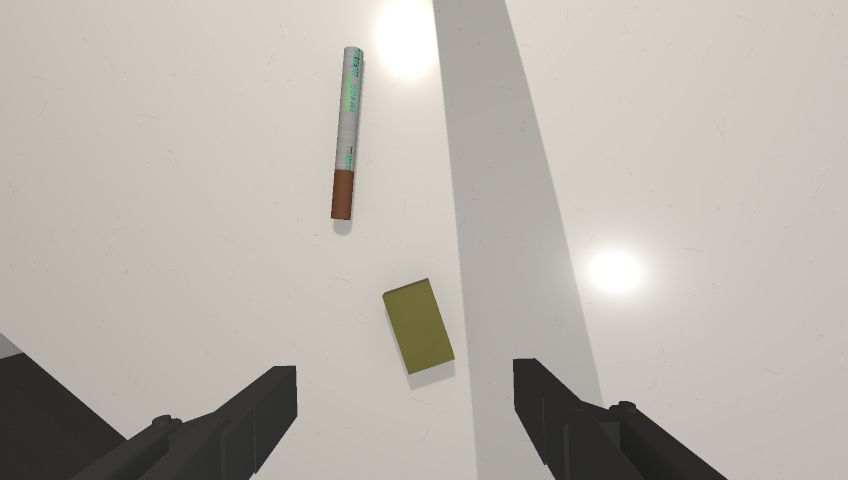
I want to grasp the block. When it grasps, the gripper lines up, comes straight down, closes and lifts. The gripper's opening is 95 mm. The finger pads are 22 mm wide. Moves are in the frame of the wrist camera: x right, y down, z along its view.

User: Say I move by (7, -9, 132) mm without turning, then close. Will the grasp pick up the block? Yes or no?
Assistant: Yes
